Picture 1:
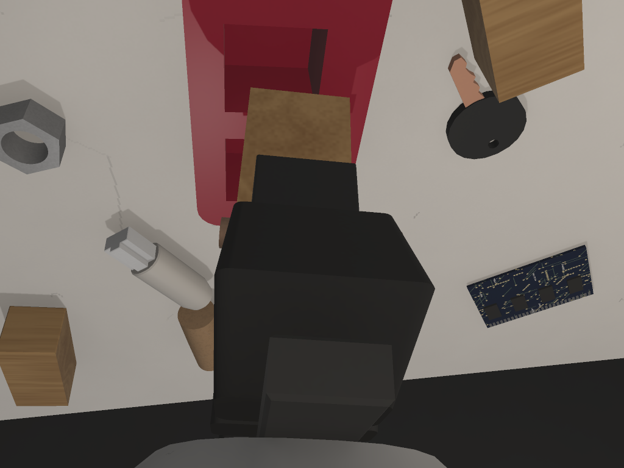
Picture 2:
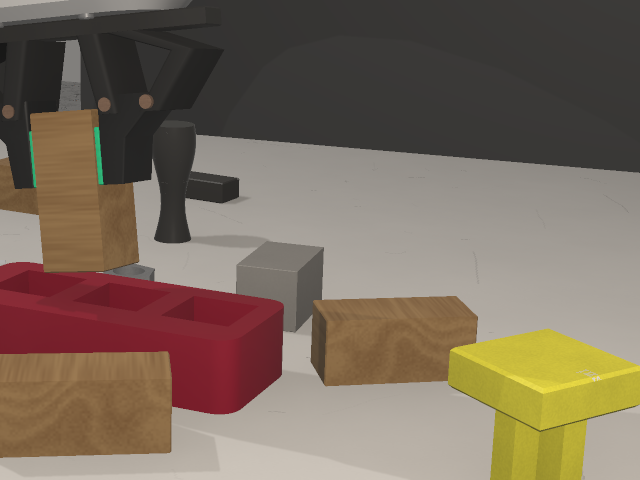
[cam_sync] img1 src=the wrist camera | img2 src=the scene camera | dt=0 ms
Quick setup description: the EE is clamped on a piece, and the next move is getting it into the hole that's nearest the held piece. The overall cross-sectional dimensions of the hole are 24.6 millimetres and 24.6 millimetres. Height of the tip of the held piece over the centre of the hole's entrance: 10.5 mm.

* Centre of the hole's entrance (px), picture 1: (273, 72)
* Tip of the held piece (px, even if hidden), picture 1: (296, 126)
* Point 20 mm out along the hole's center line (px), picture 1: (278, 121)
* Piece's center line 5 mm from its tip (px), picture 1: (295, 141)
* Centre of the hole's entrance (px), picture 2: (122, 296)
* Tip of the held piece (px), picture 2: (92, 267)
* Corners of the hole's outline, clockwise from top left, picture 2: (72, 301), (109, 282), (170, 292), (136, 311)
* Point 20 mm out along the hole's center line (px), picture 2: (122, 240)
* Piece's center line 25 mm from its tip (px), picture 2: (86, 194)
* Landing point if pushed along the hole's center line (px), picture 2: (92, 297)
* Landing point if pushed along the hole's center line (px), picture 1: (292, 101)
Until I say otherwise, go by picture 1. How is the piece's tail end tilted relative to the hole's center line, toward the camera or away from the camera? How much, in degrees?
7.7 deg away
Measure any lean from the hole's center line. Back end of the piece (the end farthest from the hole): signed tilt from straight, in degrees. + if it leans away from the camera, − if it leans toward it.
7.7°
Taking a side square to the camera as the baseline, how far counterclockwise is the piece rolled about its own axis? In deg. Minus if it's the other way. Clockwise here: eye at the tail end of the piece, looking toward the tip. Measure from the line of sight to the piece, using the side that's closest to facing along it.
-3.2
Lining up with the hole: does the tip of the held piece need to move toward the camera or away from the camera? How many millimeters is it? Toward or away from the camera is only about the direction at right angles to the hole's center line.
9.2 mm toward
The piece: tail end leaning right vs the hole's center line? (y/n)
No
